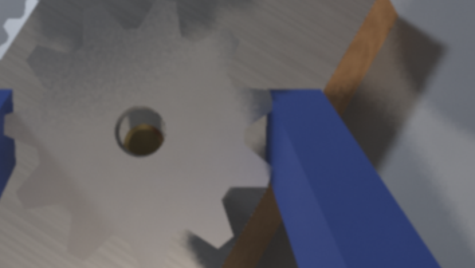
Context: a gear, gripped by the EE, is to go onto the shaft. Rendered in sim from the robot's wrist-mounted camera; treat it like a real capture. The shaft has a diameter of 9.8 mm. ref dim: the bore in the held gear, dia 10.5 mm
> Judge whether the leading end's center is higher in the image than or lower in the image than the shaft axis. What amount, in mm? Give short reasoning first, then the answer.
Leading end at (142, 132), shaft at (144, 145)
Gap along the axis ≈ 6.2 mm
Pushed straight on, it lands at (143, 132)
Its miss has a component of 12.7 px toward the top of the picture
Scale that way ≈ 4.3 px/mm
Offset = 12.7 / 4.3 = 3.0 mm
Answer: 3.0 mm higher

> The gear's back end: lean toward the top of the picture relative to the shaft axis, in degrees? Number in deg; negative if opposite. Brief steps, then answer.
Leading end at (142, 132)
10 mm back along its center line: (141, 131)
If it were straight, that would be at (141, 131)
The difference has a component of 0.0 px toward the top of the picture
At about 4.73 px/mm, that's 0.0 / 4.73 = 0.0 mm
Its back end leans asin(0.0 / 10) = 0° that way
Answer: 0

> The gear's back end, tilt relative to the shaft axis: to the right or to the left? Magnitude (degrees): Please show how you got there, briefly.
Leading end at (142, 132)
10 mm back along its center line: (141, 131)
If it were straight, that would be at (141, 131)
The difference has a component of 0.0 px to the right
At about 4.69 px/mm, that's 0.0 / 4.69 = 0.0 mm
Its back end leans asin(0.0 / 10) = 0° that way
Answer: 0°

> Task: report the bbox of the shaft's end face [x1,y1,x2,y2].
[128, 129, 159, 160]

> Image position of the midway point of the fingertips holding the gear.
(140, 127)

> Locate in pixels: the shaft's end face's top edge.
(144, 129)

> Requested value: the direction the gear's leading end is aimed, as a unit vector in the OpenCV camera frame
[0.00, 0.16, 0.99]
